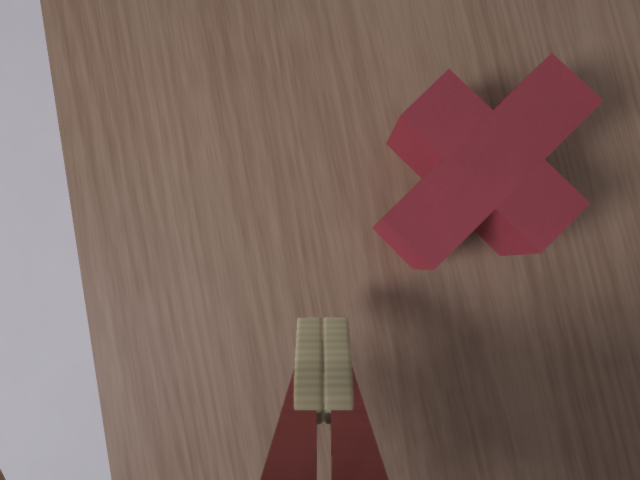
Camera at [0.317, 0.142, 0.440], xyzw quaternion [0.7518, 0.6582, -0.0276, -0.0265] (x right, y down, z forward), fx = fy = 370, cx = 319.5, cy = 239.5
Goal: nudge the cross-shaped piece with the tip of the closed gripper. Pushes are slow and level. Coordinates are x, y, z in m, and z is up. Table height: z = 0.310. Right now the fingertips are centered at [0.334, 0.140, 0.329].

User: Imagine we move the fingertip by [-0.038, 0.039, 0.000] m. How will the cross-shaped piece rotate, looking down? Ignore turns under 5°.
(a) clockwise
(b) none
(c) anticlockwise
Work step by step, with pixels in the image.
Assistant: The push goes from [322, 323] to [433, 181].
In the image, it goes mostly up.
The center of mass is at [476, 170]. Projected to the push's height, it's at [485, 164].
The push's line passes left of the center of mass.
Pushing up, left of the center of mass, turns it clockwise.
Answer: a
